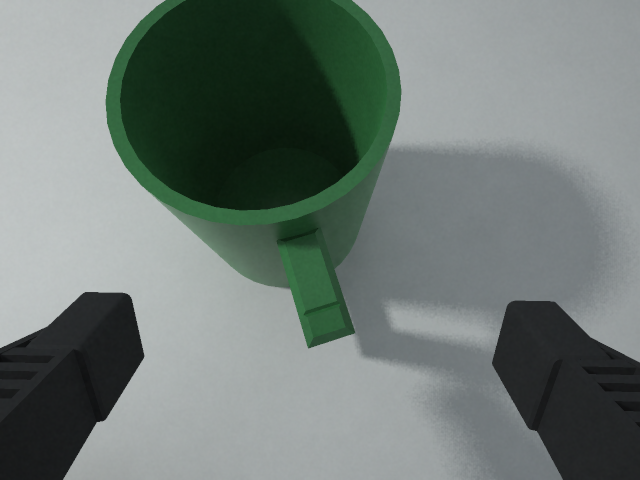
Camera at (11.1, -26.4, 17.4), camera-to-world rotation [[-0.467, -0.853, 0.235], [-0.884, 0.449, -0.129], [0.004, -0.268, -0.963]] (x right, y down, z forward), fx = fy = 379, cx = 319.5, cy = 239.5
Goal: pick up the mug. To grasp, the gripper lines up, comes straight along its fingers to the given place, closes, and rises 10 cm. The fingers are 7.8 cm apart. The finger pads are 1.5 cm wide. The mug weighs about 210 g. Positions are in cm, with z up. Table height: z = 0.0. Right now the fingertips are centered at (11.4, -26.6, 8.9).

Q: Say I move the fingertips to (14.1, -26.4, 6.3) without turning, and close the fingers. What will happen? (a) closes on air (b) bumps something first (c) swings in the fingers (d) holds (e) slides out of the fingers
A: d

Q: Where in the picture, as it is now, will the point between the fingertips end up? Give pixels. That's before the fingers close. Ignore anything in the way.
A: (272, 255)
